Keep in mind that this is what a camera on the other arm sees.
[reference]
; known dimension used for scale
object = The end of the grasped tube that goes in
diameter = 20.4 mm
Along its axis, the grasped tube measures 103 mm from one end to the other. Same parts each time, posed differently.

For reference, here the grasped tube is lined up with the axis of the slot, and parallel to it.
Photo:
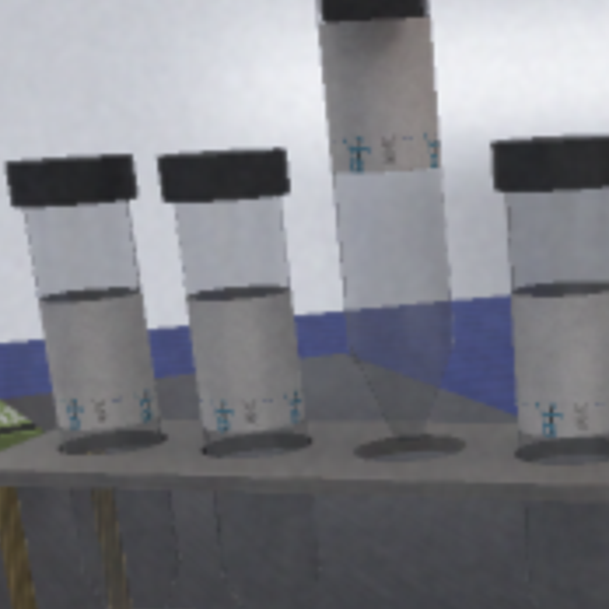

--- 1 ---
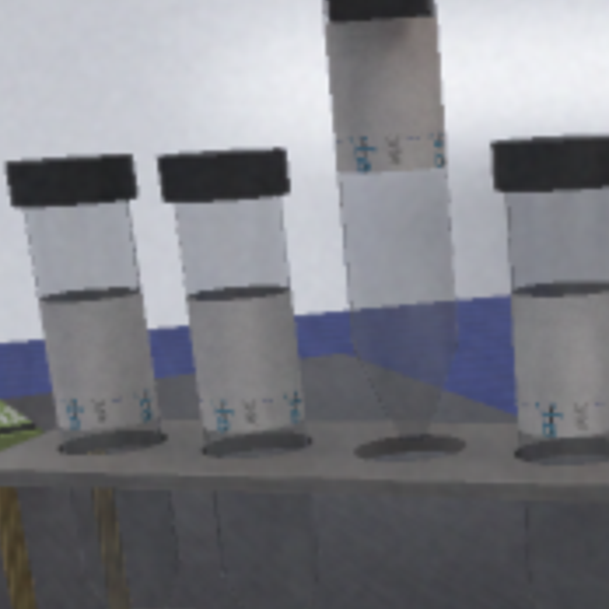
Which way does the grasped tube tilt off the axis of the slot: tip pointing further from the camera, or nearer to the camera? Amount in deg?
Further, 0.1 deg

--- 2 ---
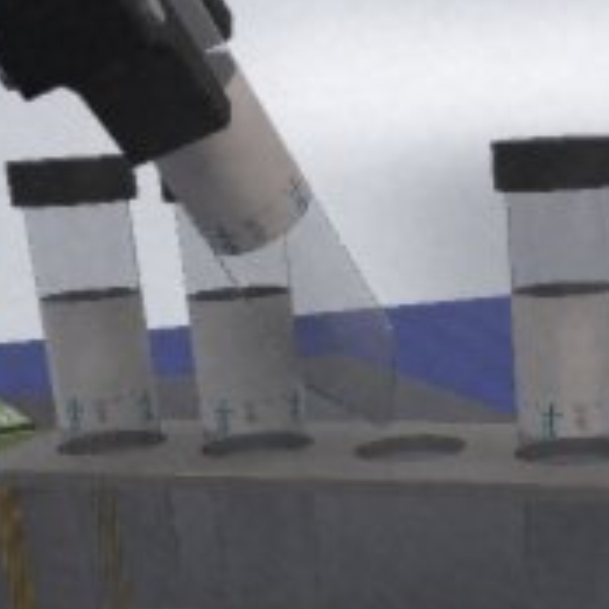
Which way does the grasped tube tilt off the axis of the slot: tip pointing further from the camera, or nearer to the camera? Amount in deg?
Further, 27.9 deg

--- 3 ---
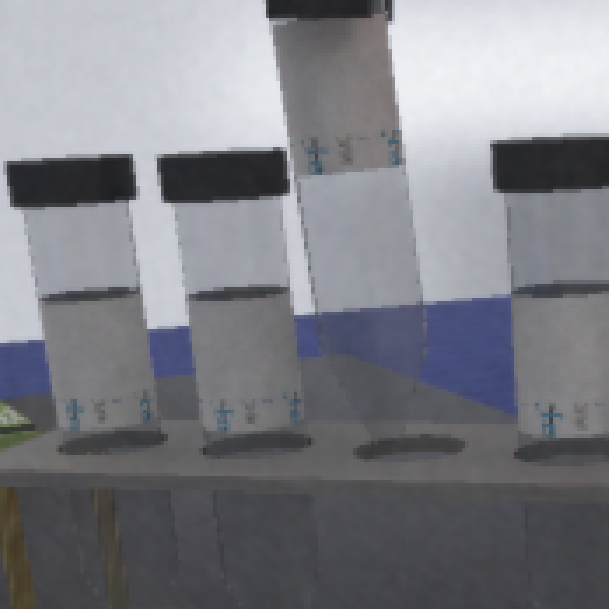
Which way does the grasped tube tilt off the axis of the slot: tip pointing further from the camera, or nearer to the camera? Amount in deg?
Nearer, 0.6 deg

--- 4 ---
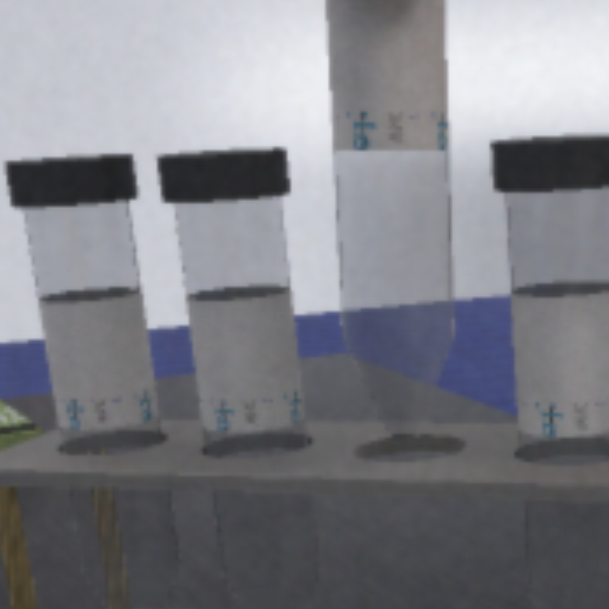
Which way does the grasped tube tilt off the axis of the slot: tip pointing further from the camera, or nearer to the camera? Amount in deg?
Nearer, 2.0 deg

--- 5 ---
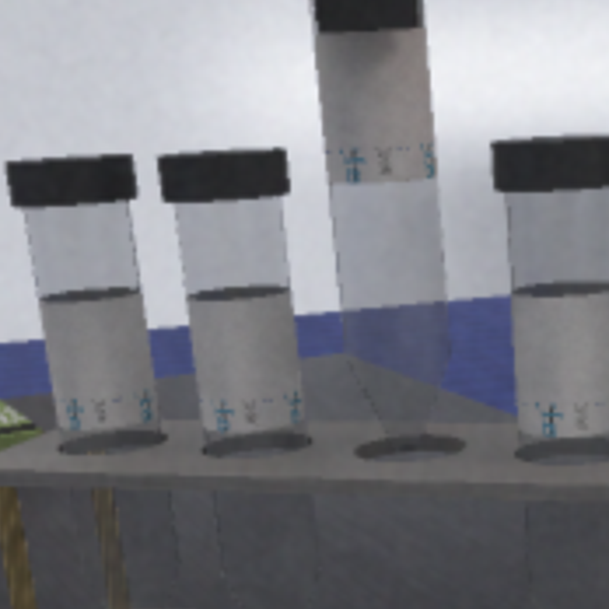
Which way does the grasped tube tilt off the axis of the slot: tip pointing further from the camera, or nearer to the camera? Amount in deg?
0.0 deg

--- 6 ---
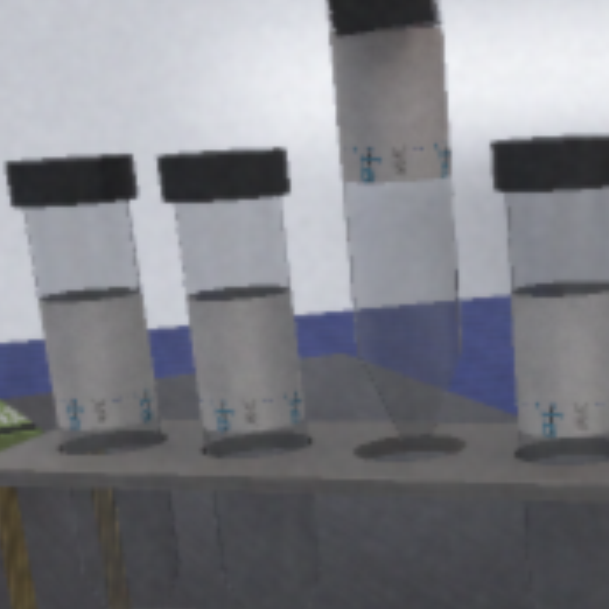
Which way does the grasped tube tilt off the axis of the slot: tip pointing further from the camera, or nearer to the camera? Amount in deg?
Further, 1.9 deg
